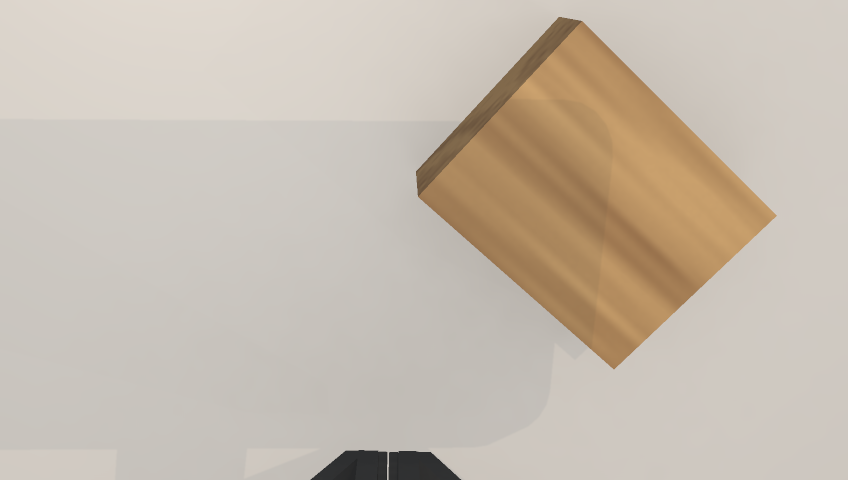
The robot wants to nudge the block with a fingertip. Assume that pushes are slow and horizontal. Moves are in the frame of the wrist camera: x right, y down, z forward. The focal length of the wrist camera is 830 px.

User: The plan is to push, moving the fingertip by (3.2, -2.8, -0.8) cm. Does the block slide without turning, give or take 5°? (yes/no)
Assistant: no

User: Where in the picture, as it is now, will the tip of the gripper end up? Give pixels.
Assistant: (654, 243)

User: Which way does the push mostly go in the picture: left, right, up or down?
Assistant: right

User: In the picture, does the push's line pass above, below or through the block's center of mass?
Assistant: Below it
